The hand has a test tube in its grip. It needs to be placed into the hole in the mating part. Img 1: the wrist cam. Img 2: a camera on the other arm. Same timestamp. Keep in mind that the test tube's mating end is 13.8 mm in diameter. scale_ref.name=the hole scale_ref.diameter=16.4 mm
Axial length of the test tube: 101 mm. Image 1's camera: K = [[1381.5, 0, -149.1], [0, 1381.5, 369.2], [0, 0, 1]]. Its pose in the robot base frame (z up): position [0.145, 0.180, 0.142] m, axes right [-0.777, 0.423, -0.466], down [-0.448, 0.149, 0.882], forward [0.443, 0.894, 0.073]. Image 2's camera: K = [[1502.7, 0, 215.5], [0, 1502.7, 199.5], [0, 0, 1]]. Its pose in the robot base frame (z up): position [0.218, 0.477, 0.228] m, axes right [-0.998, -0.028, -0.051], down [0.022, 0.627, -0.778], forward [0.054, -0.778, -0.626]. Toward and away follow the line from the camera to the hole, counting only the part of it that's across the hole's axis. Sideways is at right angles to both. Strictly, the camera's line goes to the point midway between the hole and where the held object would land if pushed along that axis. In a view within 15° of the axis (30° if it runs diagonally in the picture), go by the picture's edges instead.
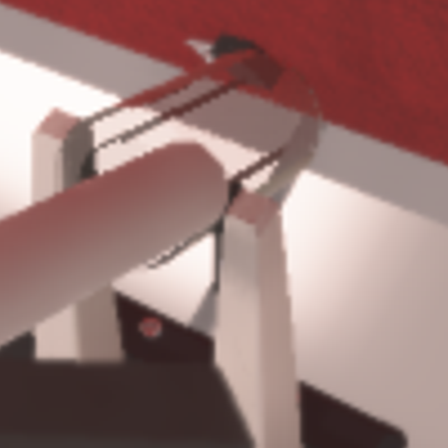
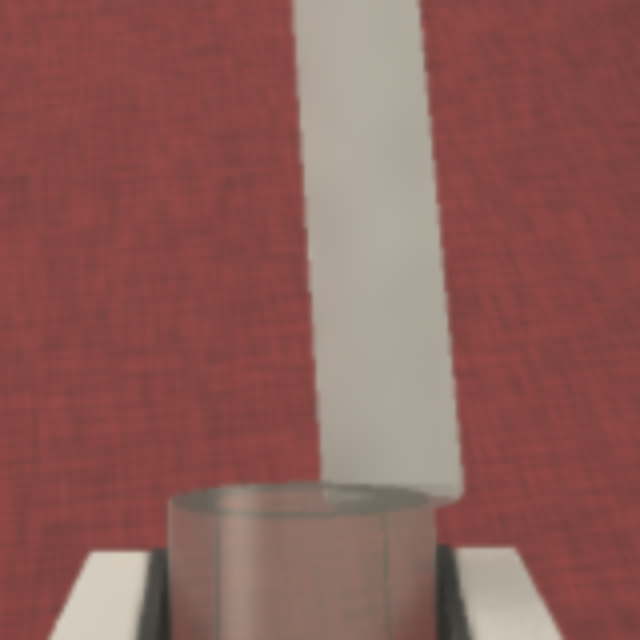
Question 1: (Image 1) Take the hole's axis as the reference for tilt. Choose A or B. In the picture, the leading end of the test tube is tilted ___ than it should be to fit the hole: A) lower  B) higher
A
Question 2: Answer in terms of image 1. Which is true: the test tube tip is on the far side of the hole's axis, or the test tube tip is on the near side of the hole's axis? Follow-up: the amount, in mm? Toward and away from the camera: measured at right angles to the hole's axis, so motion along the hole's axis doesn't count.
9.8 mm to the near side
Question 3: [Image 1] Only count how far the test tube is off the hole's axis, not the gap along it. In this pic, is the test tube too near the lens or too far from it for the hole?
Too near
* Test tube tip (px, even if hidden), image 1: (188, 185)
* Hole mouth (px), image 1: (125, 190)
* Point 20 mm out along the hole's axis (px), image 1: (60, 226)
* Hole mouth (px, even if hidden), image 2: (300, 501)
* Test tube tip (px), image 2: (393, 503)
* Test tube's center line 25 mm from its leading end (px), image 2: (375, 262)
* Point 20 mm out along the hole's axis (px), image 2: (295, 300)
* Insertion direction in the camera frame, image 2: [0.00, 0.95, -0.32]
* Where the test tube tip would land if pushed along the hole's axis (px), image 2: (394, 507)
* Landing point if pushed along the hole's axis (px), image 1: (189, 184)
